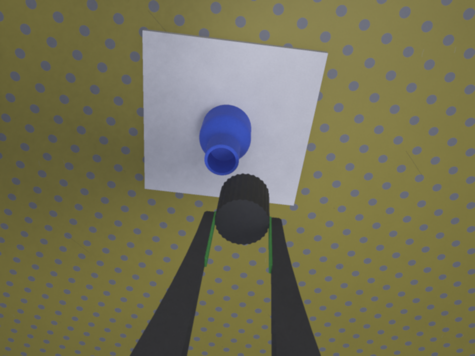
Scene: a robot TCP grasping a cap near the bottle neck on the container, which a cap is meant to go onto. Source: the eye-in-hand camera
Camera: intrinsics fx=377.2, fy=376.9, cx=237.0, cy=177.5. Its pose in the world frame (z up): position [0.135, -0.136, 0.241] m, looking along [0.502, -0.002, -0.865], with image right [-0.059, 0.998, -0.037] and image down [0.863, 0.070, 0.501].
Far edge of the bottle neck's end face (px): [220, 175]
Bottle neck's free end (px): [221, 160]
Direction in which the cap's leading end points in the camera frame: [0.07, -0.47, 0.88]
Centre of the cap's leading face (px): [244, 195]

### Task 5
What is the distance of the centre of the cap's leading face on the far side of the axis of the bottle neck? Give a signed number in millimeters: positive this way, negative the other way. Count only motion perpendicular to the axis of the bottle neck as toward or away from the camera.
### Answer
8

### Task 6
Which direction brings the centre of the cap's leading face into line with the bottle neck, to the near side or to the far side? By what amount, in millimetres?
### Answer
8 mm to the near side
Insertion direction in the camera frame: [0.04, -0.50, 0.86]
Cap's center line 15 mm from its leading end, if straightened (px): [244, 211]

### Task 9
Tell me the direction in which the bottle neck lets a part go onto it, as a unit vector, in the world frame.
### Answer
[0.00, 0.00, -1.00]

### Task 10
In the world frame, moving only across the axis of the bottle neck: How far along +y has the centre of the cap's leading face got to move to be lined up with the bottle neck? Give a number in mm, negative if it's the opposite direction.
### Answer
-14
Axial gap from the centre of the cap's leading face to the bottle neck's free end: 20 mm
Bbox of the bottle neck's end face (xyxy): [204, 144, 238, 175]
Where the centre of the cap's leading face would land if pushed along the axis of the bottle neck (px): [245, 176]

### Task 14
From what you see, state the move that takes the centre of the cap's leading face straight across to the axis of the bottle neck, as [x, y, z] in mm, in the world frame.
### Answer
[-8.9, -14.1, 0.0]
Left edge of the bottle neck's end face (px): [204, 159]

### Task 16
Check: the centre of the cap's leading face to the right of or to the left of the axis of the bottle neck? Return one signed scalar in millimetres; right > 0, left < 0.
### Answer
14

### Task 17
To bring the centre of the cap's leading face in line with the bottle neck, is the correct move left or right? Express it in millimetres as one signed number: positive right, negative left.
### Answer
-14

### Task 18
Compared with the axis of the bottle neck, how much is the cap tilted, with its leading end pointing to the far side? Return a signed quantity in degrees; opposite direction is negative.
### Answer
2

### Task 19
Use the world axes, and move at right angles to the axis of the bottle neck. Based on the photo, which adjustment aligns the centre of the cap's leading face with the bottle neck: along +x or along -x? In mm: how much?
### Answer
9 mm -x
